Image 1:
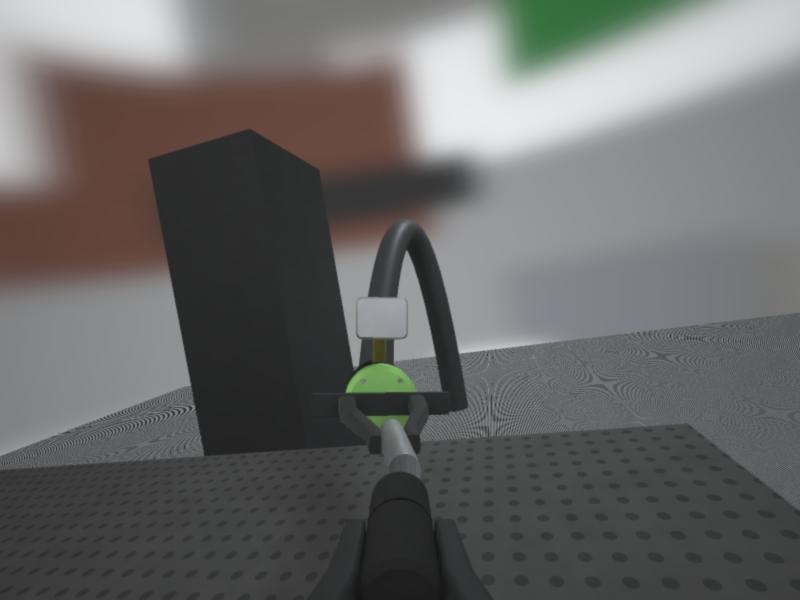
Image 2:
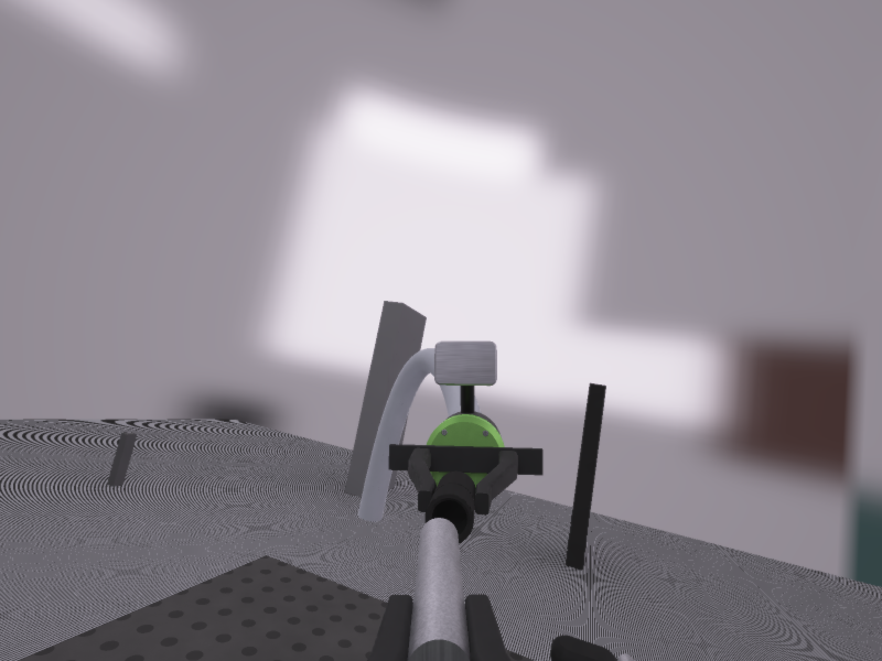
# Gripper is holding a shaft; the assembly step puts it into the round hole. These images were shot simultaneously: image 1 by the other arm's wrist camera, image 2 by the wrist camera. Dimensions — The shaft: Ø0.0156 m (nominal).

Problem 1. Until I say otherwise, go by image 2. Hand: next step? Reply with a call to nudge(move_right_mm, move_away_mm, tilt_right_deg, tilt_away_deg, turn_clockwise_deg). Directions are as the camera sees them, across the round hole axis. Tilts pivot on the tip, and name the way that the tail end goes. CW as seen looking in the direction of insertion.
nudge(2.2, -0.2, -7, -3, 0)
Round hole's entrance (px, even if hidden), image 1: (399, 499)
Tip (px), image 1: (404, 471)
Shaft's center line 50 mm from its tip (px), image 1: (394, 441)
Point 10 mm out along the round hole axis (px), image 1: (399, 487)
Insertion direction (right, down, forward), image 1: [0.00, 0.00, -1.00]
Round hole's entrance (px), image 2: (449, 519)
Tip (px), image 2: (439, 537)
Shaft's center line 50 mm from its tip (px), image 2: (439, 614)
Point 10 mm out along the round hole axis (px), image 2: (447, 526)
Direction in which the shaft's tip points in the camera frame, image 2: [0.00, 0.04, 1.00]
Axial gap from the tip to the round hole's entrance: 24.6 mm
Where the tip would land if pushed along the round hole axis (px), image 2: (444, 518)
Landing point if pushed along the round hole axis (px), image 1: (405, 498)
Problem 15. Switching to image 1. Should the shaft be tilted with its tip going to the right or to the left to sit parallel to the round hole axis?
Left
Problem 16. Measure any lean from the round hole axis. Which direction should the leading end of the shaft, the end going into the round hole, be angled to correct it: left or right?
left
